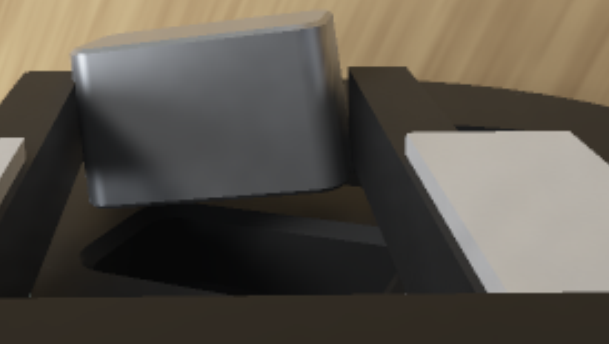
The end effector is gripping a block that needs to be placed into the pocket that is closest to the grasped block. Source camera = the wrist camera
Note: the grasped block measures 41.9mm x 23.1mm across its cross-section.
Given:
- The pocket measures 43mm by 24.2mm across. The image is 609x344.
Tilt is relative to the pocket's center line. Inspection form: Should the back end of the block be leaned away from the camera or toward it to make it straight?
The back end should be leaned 5° toward the camera.
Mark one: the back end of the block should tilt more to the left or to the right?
right
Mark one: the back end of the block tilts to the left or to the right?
left
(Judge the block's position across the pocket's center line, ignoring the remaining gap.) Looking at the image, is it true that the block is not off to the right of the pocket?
Yes
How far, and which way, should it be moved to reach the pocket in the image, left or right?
3 mm right
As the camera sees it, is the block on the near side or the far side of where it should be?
the far side
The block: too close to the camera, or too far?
Too far
